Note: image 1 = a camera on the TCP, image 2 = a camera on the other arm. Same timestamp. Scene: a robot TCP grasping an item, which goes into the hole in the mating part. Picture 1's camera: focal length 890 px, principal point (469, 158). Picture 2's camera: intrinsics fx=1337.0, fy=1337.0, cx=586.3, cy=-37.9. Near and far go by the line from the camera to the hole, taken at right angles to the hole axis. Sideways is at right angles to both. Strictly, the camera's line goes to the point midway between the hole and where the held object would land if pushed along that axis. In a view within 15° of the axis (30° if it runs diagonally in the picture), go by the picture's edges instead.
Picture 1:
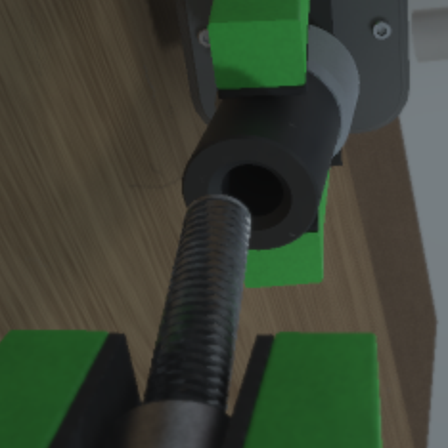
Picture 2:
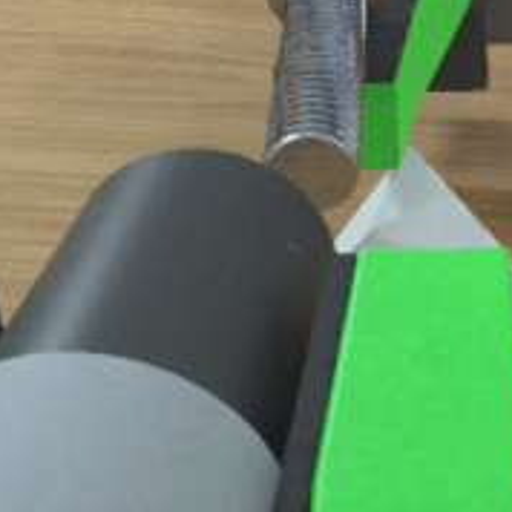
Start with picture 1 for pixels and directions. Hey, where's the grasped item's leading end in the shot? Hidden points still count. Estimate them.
(218, 217)
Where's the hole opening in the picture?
(250, 196)
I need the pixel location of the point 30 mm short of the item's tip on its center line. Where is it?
(182, 423)
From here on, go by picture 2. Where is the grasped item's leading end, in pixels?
(311, 175)
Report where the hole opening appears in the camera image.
(207, 261)
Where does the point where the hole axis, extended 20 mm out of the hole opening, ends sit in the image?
(266, 129)
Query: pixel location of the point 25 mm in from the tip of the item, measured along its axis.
(324, 22)
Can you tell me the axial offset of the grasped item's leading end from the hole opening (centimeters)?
1.29 cm
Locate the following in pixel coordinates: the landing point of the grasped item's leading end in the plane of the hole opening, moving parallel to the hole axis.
(278, 266)
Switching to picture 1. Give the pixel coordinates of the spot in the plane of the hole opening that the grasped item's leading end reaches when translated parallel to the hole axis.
(242, 164)
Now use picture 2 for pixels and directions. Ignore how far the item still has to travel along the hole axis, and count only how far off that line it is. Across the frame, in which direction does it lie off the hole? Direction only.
right
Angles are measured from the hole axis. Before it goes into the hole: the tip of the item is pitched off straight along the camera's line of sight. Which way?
Away from the lens
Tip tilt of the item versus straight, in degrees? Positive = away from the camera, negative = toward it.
+3.3°
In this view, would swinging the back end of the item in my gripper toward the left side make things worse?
Yes
